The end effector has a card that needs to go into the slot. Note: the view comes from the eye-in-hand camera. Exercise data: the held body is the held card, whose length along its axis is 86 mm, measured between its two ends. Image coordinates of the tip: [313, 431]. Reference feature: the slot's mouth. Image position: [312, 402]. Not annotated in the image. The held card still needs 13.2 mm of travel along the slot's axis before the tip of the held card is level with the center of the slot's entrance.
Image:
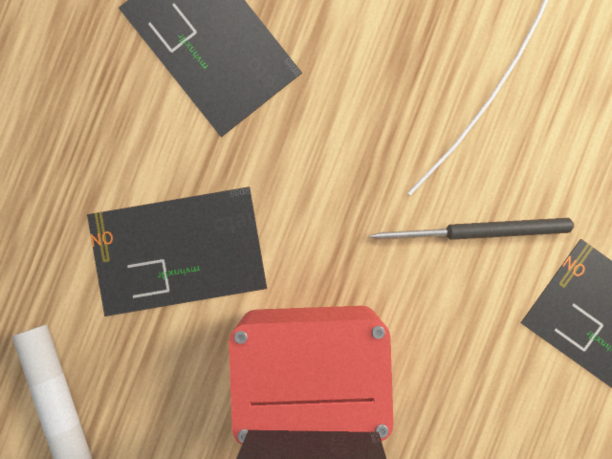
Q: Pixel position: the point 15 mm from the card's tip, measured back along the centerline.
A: [312, 447]
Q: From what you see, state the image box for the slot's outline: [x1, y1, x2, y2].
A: [253, 399, 371, 406]
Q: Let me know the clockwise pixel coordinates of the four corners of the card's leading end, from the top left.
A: [251, 429], [375, 431], [375, 433], [251, 431]
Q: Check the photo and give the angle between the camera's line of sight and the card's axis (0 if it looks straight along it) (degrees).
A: 21
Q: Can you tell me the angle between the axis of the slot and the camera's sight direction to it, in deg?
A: 20
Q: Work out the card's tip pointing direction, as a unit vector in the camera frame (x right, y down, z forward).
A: [0.04, 0.04, 1.00]
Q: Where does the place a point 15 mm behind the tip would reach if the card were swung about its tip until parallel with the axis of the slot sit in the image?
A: [313, 448]
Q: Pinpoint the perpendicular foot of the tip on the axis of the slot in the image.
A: [312, 414]
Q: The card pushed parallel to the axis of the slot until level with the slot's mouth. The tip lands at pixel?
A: [312, 418]
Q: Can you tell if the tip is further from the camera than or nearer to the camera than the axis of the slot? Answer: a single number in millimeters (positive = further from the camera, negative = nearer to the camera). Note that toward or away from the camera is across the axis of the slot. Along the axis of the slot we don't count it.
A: 7.2
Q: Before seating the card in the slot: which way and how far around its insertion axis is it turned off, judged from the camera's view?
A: clockwise 2°
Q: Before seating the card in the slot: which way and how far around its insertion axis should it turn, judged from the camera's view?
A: counterclockwise 2°
